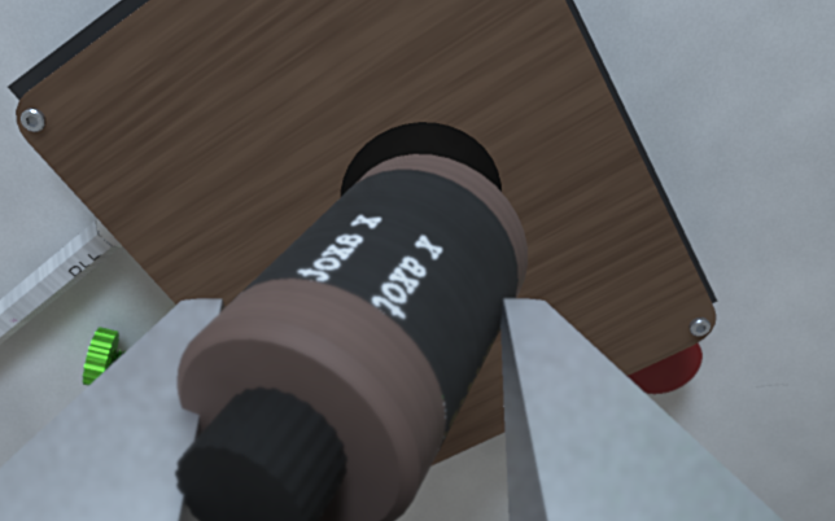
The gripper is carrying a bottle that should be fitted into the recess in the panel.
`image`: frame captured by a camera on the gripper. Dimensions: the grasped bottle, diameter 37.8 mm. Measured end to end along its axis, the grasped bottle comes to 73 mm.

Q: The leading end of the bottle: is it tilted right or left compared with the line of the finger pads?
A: right
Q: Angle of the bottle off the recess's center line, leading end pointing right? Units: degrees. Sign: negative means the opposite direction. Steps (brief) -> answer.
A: Leading end at (434, 242)
50 mm back along its center line: (320, 395)
If it were straight, that would be at (462, 406)
The difference has a component of 139.8 px left
At about 6.91 px/mm, that's 139.8 / 6.91 = 20.2 mm
Its back end leans asin(20.2 / 50) = 24° that way, so its leading end points right
So: 24
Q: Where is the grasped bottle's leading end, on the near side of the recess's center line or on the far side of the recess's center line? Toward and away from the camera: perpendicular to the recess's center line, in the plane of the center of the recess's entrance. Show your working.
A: Leading end at (434, 242), recess at (420, 200)
Gap along the axis ≈ 41.3 mm
Pushed straight in, it lands at (421, 162)
Its miss has a component of 37.2 px to the near side
Scale that way ≈ 3.8 px/mm
Offset = 37.2 / 3.8 = 9.8 mm
So: near side
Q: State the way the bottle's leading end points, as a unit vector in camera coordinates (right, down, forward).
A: [0.41, -0.51, 0.76]
